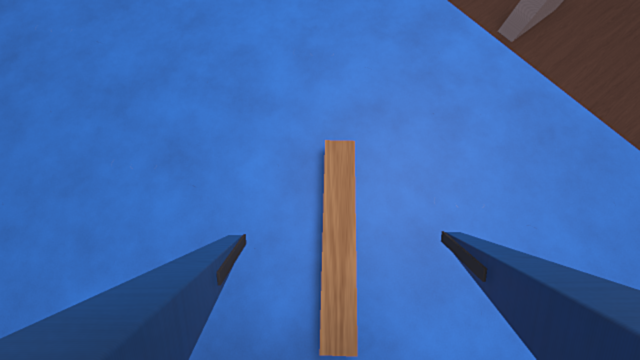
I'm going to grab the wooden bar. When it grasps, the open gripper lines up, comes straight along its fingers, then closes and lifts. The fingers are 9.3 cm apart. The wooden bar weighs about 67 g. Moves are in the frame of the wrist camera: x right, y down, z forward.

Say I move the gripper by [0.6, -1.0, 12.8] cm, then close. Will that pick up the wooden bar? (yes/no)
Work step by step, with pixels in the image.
Open fingertips: [289, 198] and [385, 197]
Their height above the table: 1.5 cm
Way in: clear.
The fingers overlap it by 0.6 cm from their tips.
Width at the pads: 2.9 cm
Once gripped, the pads press on it head-on.
Weight: about 67 g
Center of mass: [338, 235]
The pads can hold that.
Answer: yes

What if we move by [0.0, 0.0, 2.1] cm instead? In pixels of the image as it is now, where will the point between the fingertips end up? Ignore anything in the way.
[340, 229]

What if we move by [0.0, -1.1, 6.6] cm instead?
[335, 202]

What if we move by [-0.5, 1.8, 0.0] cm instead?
[333, 275]

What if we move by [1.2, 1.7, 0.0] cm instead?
[367, 272]

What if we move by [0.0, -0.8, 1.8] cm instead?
[340, 215]

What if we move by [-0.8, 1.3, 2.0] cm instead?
[325, 253]

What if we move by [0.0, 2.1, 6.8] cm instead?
[335, 246]

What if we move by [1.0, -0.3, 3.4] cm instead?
[354, 220]
